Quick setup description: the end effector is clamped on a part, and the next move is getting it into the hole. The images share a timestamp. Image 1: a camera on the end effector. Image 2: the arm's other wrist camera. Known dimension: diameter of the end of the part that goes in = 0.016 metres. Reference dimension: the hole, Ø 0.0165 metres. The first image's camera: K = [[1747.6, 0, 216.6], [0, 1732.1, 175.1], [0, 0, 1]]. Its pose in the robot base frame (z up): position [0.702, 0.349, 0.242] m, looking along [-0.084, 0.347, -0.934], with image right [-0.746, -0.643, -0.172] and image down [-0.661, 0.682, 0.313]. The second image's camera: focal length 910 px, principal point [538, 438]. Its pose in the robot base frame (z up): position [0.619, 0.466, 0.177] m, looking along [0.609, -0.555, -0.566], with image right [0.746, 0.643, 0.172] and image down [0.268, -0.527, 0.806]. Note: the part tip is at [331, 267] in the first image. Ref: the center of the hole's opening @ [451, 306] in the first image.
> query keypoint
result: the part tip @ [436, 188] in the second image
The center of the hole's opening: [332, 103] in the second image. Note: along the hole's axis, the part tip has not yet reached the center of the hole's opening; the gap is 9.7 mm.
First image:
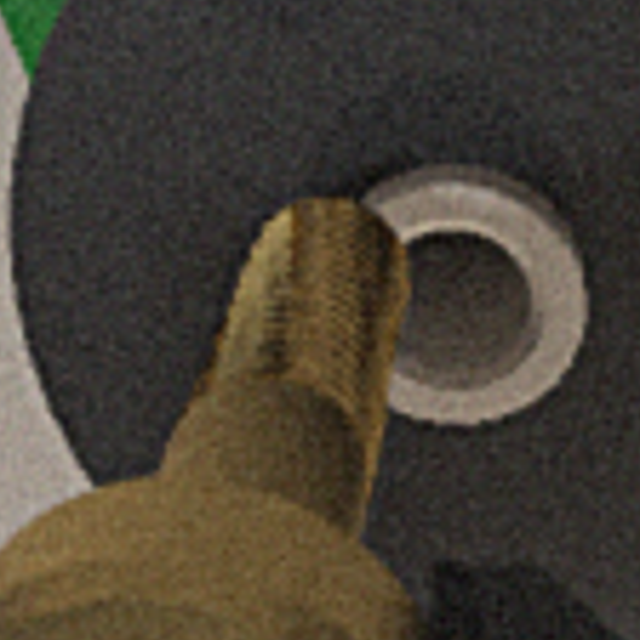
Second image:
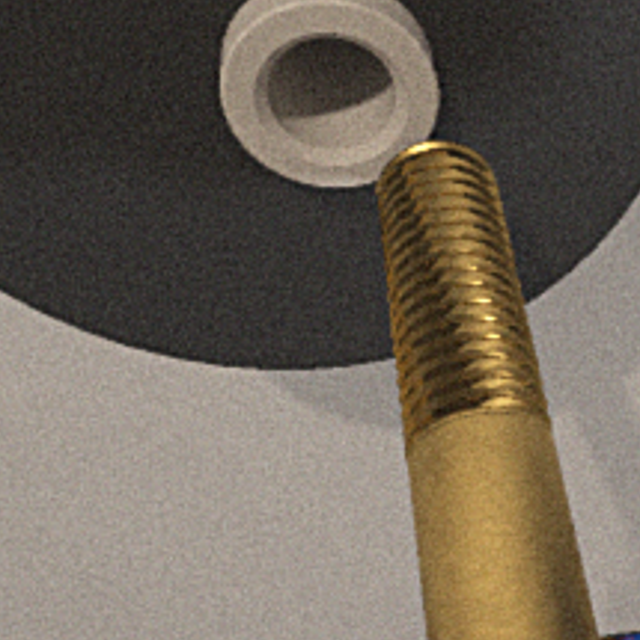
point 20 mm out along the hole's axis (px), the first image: [441, 387]
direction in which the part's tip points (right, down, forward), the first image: [0.17, -0.31, 0.93]
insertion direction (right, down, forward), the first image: [0.17, -0.31, 0.93]
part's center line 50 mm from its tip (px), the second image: [491, 512]
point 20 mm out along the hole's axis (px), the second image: [340, 205]
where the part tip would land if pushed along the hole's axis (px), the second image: [429, 141]
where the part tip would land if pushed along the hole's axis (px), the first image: [341, 234]
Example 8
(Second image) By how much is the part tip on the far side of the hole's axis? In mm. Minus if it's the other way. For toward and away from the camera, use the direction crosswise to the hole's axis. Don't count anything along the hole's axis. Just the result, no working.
+7.0
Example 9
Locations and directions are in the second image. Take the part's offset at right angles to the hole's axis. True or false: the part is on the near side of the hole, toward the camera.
False
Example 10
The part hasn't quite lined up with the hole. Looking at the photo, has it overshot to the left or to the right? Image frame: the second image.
It has overshot to the right.
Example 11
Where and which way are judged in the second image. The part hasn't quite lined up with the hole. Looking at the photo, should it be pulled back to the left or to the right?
It should be pulled back to the left.
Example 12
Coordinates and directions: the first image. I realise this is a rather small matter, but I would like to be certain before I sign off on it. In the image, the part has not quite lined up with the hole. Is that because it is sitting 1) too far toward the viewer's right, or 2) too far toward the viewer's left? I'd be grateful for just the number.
2
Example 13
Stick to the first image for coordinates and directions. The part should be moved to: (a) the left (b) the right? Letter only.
b
